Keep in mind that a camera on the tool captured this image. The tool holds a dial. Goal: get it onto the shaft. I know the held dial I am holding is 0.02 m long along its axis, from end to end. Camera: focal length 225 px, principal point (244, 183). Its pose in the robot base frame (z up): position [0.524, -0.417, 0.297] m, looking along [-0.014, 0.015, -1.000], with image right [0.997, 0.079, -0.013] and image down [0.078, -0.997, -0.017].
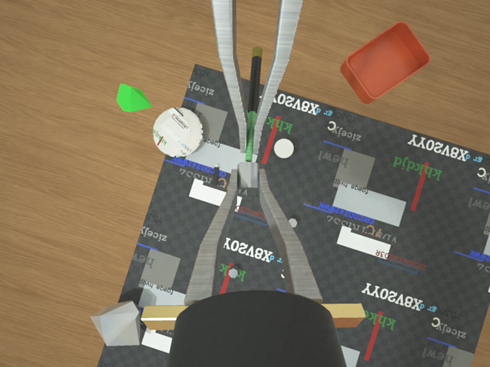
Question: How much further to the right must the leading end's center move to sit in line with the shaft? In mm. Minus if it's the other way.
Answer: 0.2
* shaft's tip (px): (248, 161)
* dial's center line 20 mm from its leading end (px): (248, 188)

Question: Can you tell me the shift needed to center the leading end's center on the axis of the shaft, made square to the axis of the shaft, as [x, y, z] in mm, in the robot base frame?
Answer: [0.2, -0.4, -4.0]

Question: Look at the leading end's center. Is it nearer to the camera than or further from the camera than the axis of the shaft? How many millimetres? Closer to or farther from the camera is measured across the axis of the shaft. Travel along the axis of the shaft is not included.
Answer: Unclear from this view: probably between 17.0 mm nearer and 1.0 mm nearer. A closer look or another angle would help.

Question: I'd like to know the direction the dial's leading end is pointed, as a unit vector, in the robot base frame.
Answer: [-0.09, 0.99, -0.12]
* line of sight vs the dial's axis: 77°
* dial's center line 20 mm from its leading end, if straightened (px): (246, 188)

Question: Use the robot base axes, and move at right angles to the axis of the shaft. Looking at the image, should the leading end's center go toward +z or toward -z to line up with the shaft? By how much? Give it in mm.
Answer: Unclear from this view: somewhere between 6.0 mm -z and 9.0 mm +z. A closer look or another angle would help.
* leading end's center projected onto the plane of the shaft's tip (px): (248, 160)
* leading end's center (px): (248, 164)
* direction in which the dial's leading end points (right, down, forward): [-0.01, -0.99, 0.13]
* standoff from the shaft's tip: 3.5 mm
